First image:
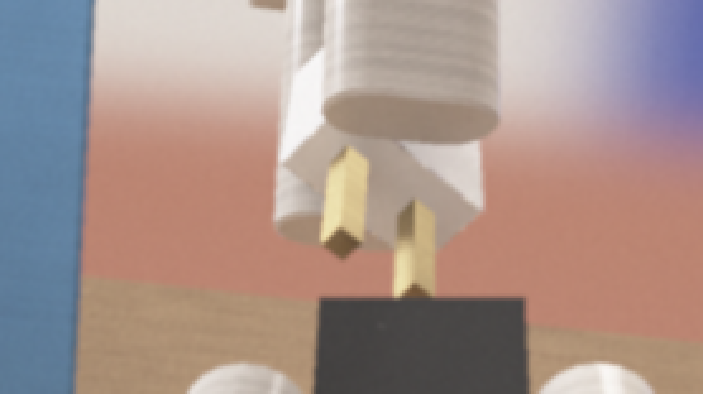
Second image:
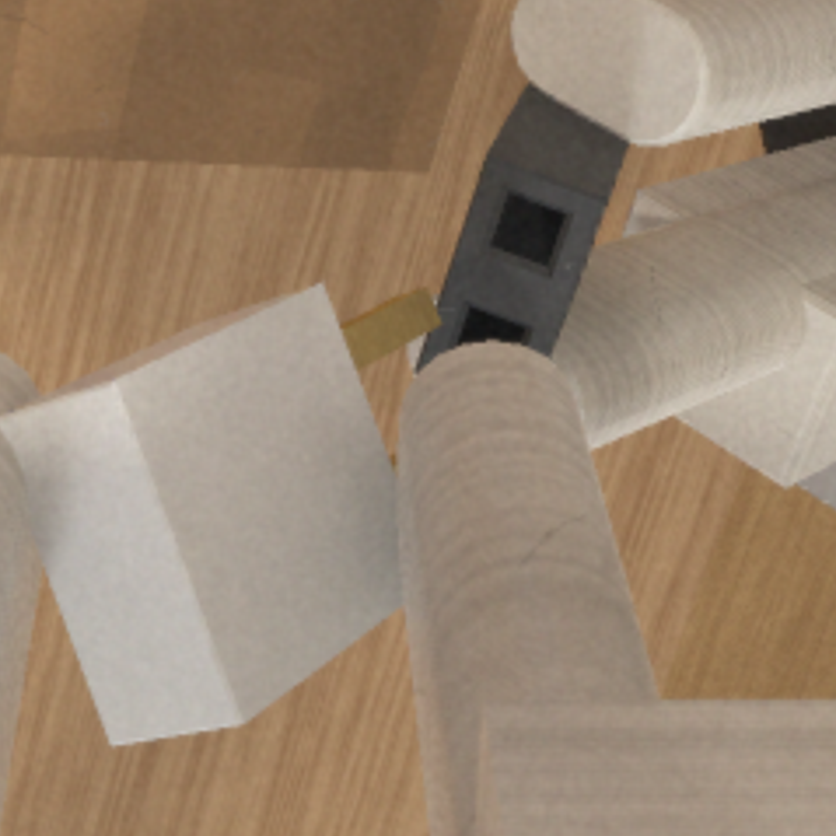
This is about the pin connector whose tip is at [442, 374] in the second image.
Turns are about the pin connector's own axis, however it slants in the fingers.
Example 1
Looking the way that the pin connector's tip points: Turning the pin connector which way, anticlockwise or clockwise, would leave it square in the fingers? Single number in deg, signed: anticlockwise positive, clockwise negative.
-26

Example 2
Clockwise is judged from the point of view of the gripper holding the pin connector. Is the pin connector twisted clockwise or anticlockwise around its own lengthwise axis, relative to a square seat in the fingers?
Anticlockwise

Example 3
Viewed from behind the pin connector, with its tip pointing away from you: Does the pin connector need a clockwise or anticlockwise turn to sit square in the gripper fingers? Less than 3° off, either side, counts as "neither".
Clockwise

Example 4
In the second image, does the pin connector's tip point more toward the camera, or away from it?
Away
